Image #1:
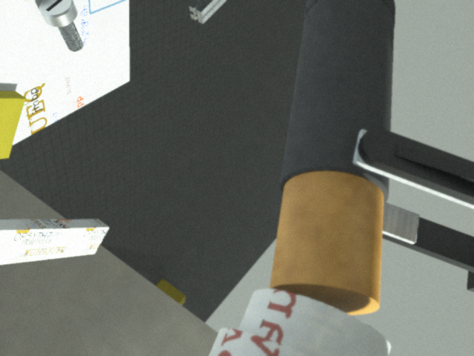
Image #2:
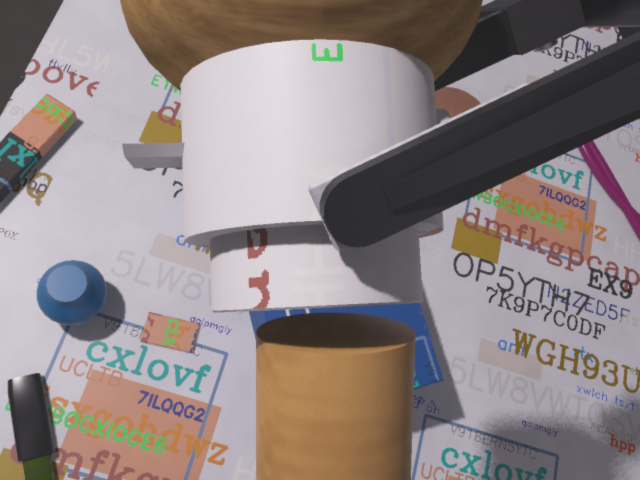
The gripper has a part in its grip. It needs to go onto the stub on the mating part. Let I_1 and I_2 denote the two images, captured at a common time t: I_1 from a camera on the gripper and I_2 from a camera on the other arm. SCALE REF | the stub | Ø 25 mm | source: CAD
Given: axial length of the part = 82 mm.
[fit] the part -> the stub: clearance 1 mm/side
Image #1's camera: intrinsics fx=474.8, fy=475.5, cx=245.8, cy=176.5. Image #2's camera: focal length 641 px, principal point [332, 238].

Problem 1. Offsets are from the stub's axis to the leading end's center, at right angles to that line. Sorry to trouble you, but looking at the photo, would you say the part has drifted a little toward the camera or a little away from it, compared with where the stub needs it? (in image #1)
away
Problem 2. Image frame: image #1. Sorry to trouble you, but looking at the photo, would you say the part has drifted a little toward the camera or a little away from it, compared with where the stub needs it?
away
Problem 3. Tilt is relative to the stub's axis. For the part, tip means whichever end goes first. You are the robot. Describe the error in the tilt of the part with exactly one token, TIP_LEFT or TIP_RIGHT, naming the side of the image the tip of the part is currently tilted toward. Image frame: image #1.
TIP_RIGHT
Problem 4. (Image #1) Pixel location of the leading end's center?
[319, 319]
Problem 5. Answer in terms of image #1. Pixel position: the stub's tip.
[322, 300]
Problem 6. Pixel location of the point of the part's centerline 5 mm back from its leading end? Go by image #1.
[312, 340]
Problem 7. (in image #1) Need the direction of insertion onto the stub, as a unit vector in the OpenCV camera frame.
[0.17, -0.88, 0.45]
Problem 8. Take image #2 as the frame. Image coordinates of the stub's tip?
[335, 330]
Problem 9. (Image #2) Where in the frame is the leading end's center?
[318, 307]
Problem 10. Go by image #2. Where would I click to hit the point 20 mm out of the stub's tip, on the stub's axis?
[337, 204]
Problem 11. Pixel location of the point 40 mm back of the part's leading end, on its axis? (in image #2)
[306, 60]
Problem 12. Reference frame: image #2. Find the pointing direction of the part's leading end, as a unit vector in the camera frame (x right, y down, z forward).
[0.05, 0.99, -0.10]
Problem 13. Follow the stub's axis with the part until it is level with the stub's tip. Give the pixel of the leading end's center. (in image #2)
[317, 331]
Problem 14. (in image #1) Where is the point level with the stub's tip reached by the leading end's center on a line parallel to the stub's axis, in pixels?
[320, 303]
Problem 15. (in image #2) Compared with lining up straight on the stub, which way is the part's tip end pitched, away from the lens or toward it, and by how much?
Toward the lens, 13°
